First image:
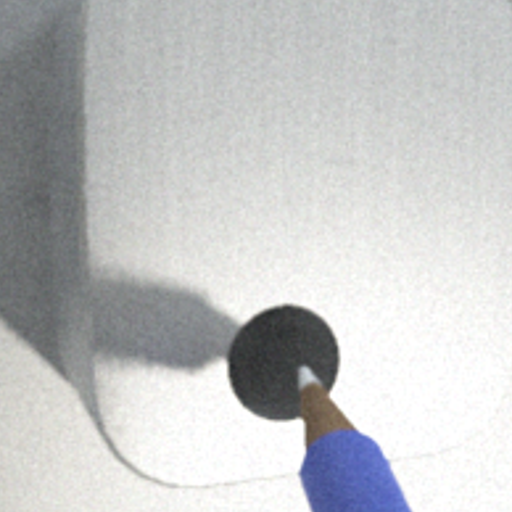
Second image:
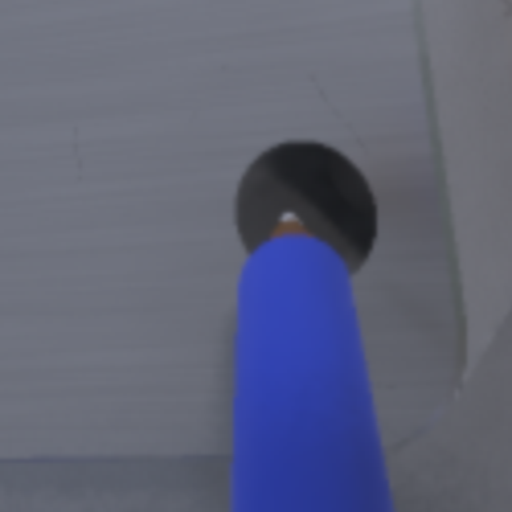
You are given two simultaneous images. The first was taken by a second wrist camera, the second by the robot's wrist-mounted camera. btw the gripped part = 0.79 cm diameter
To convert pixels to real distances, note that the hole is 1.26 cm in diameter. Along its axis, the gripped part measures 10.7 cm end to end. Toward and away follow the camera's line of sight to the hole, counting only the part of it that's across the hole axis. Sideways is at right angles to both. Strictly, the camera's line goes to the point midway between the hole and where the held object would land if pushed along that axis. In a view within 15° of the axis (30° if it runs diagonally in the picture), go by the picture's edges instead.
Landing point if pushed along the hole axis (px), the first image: (291, 363)
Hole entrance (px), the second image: (305, 215)
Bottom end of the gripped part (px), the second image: (288, 217)
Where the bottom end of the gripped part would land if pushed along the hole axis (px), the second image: (303, 207)
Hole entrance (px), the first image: (285, 364)
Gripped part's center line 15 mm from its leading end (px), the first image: (337, 455)
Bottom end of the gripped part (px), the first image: (303, 370)
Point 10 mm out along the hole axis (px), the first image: (317, 383)
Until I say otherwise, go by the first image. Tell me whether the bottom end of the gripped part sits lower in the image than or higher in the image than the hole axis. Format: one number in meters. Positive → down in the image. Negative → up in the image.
0.000
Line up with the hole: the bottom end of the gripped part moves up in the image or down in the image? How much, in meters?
0.000 m
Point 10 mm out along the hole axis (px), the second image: (265, 243)
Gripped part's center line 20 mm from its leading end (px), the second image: (295, 307)
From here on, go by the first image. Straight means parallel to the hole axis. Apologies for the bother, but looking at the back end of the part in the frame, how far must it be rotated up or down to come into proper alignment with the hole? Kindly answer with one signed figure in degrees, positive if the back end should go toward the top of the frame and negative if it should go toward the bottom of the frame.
+20°
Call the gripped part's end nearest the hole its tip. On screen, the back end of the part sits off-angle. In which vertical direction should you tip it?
Up
